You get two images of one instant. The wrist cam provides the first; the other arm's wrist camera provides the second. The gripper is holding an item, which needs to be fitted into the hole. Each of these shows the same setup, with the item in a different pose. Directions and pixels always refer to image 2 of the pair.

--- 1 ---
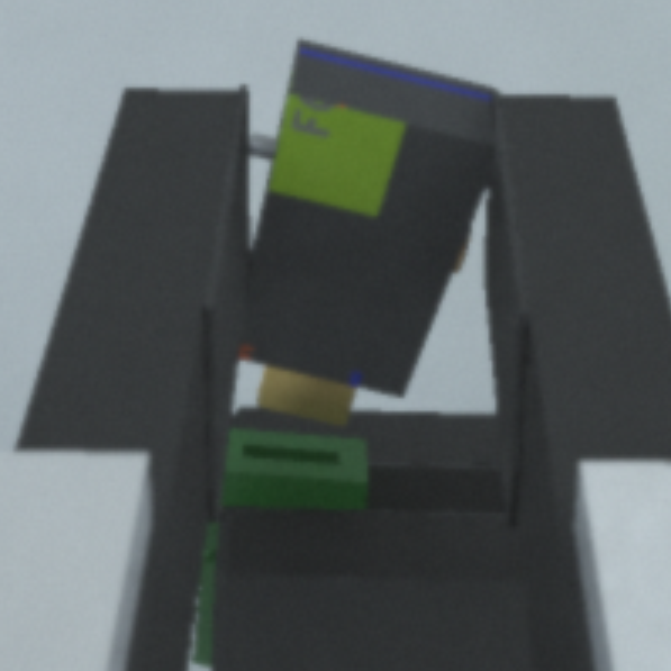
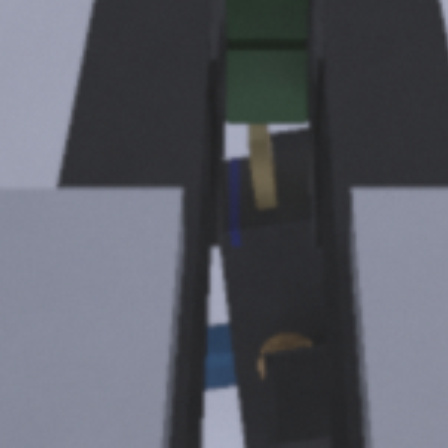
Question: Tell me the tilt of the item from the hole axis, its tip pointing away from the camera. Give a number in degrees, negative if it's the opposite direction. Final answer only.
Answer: 9

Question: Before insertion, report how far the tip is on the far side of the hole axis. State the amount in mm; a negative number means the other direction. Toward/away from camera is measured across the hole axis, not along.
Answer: -0.7

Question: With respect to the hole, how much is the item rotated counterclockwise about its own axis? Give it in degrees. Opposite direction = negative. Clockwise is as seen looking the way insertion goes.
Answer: -2

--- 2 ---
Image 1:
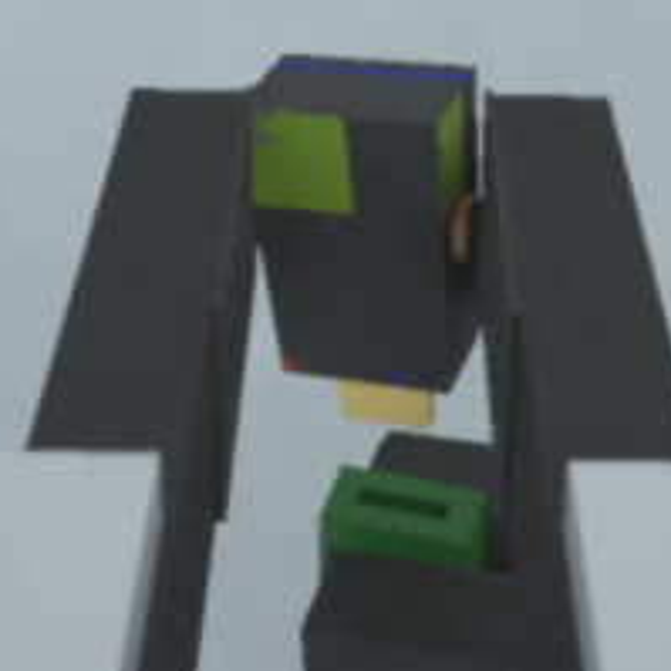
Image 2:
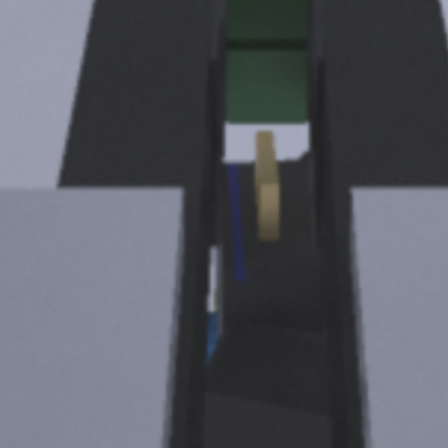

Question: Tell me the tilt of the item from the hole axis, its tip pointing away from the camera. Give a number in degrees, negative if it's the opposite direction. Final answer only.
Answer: -6

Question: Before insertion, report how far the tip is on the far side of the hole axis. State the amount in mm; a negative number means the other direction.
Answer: 1.7

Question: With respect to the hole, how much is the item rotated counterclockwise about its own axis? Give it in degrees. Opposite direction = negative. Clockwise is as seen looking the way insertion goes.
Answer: -4

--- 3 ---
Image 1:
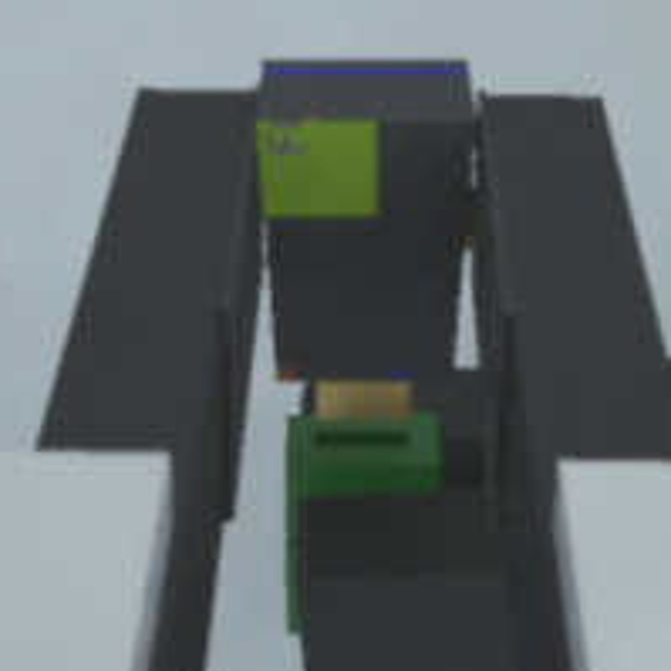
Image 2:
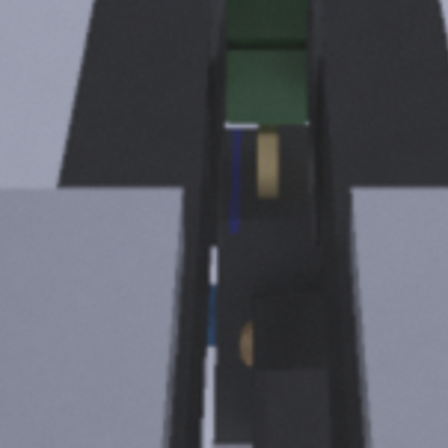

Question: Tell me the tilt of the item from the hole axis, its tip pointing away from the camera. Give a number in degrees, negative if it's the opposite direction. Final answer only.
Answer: 0

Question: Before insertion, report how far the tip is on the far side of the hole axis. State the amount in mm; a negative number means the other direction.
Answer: -0.1

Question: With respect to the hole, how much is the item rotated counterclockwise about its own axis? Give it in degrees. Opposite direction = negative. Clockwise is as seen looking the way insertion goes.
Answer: 0

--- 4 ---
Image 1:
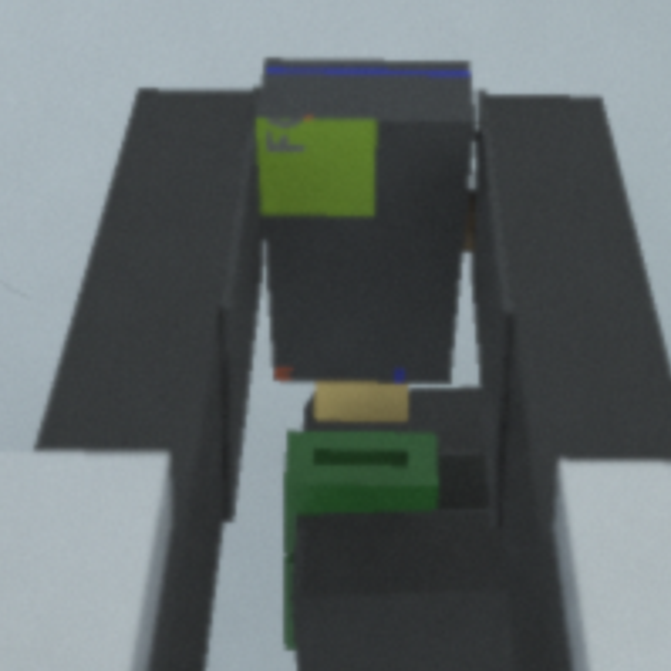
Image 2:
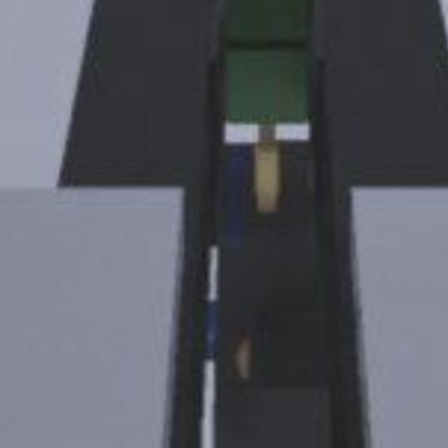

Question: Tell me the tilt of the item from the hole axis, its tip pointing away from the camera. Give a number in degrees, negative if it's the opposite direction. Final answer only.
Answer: 0

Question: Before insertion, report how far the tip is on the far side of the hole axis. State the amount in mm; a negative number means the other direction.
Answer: 0.0

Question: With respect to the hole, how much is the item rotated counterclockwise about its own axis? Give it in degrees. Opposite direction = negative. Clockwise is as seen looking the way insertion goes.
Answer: 0

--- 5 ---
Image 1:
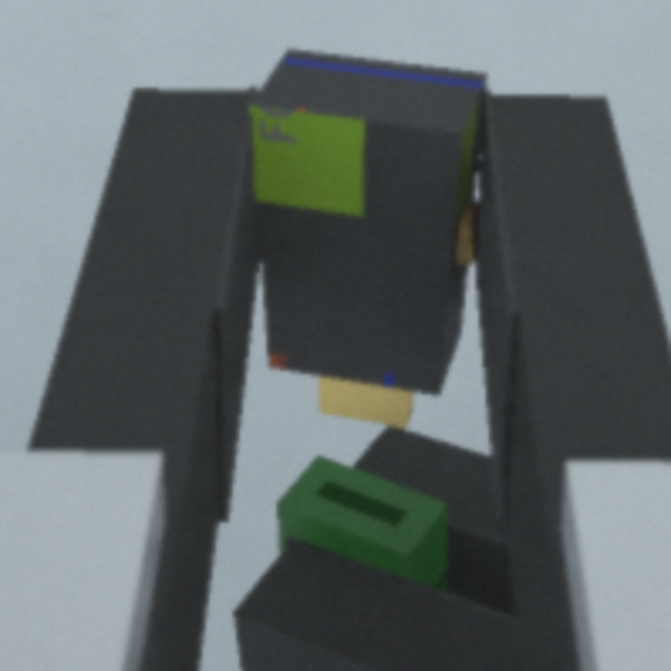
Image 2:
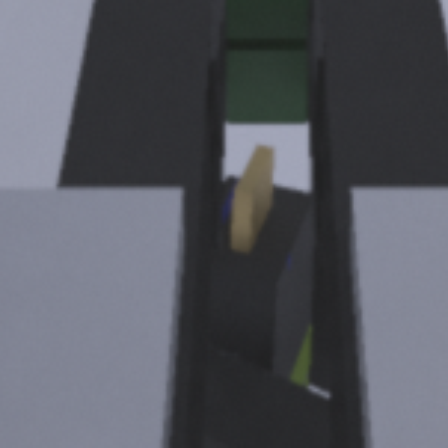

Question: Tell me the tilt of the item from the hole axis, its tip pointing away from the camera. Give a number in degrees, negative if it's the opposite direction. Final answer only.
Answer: 0

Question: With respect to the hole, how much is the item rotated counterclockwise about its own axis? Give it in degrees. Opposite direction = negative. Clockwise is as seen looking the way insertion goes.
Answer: 16

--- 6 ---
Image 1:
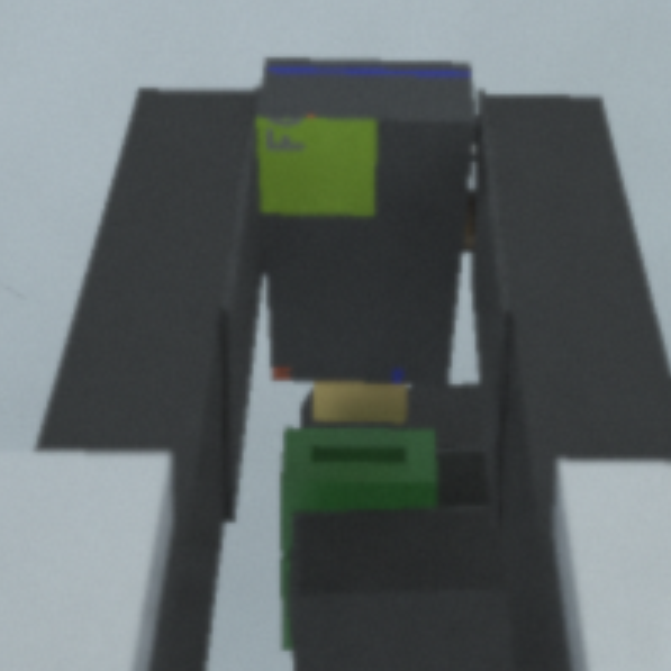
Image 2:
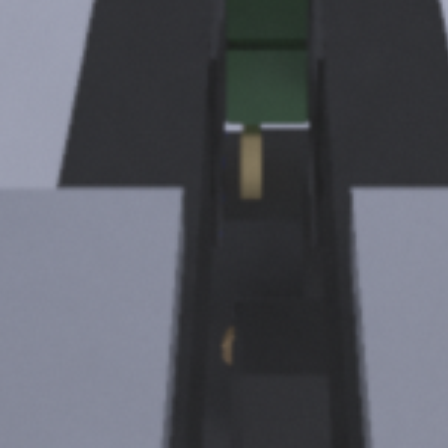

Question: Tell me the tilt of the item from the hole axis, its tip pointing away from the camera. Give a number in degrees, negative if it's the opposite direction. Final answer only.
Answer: 0

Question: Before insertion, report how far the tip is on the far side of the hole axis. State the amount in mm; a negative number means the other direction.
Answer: 0.0

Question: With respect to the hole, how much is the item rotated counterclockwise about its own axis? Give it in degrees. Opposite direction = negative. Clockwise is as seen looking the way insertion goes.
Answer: 0
